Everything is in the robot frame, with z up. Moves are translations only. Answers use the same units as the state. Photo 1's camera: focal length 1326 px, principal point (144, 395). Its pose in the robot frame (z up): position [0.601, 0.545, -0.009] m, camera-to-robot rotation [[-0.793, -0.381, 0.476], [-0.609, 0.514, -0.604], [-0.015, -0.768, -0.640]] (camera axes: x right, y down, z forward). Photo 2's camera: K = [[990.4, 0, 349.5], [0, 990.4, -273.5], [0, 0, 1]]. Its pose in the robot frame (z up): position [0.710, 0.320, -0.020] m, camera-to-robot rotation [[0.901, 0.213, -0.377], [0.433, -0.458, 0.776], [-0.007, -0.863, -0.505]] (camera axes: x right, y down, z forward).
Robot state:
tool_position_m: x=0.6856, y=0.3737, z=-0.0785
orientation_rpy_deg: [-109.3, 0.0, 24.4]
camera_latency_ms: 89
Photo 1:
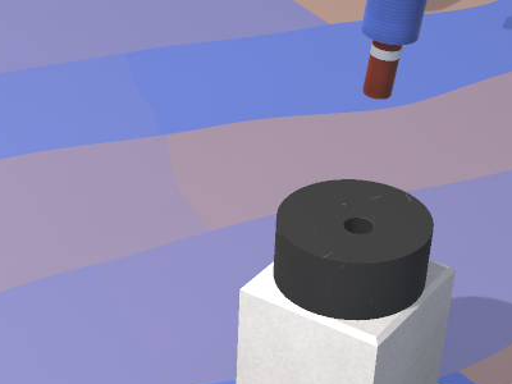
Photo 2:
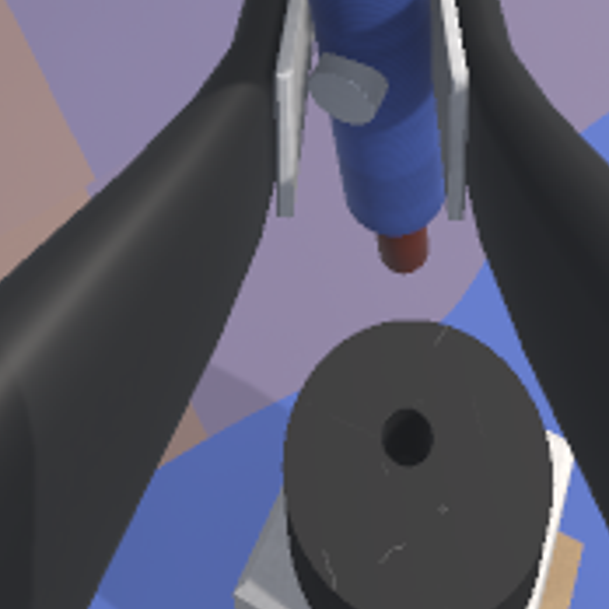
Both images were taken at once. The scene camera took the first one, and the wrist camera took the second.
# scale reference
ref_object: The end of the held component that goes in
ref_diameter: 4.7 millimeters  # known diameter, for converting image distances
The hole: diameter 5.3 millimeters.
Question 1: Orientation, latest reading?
[-109.3, 0.0, 24.4]
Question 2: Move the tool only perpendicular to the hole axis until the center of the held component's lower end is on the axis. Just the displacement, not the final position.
x=0.0021, y=-0.0027, z=0.0000
